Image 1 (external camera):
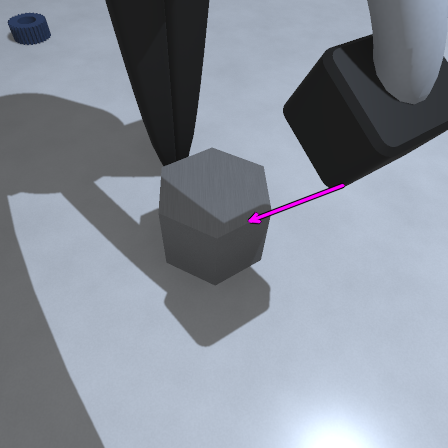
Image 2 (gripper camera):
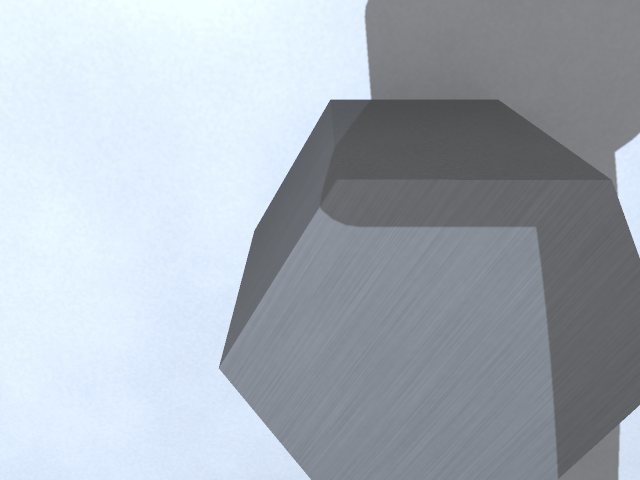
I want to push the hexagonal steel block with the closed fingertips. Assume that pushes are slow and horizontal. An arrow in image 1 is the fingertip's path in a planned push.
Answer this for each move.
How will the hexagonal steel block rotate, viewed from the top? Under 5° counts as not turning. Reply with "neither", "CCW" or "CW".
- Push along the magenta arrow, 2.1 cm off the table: CW
